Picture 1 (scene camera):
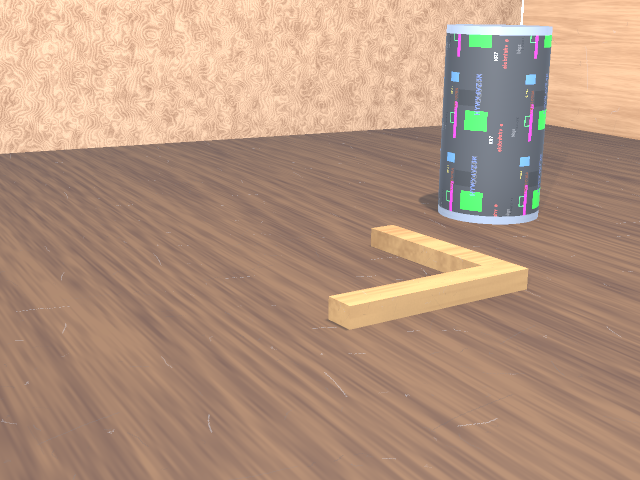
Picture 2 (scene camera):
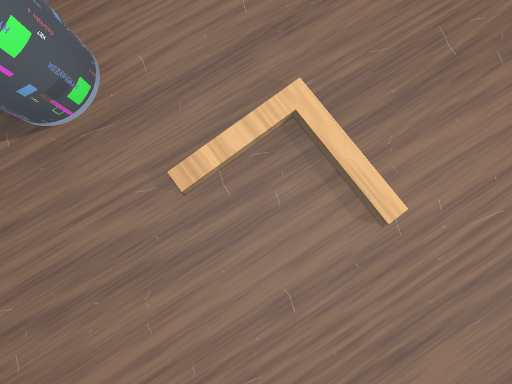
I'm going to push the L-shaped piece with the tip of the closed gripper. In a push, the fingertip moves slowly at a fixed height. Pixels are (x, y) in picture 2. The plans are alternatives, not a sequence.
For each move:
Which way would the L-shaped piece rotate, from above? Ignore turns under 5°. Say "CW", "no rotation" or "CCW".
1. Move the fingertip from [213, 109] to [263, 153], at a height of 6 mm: CCW
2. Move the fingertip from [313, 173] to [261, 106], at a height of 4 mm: no rotation
